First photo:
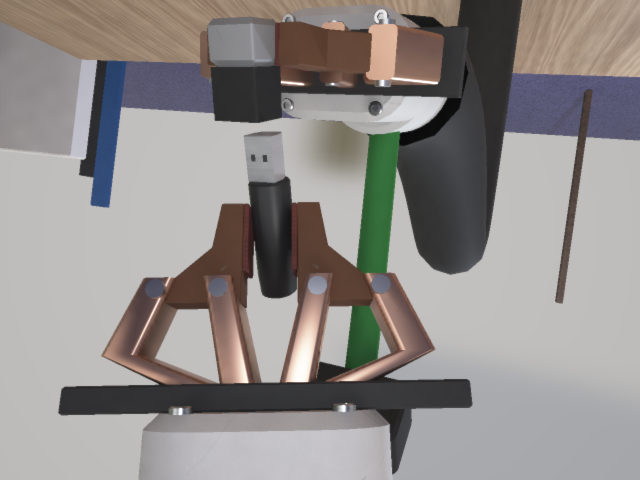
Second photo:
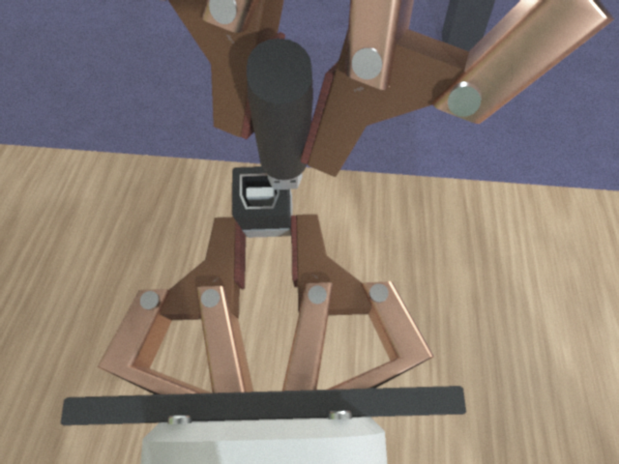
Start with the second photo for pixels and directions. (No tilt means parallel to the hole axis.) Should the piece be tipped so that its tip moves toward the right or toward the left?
Its tip should move toward the right.
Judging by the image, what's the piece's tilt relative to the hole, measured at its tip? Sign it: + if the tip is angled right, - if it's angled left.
-3°
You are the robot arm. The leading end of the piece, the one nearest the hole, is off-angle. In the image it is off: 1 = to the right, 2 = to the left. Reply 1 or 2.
2
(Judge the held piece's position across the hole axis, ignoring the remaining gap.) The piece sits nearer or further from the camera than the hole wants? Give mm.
Further, 1.0 mm.
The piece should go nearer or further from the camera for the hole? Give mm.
Nearer, 1.0 mm.
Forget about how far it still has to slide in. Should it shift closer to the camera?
Yes
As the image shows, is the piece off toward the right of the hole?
Yes
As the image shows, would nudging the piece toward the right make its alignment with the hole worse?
Yes
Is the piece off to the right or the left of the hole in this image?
The right
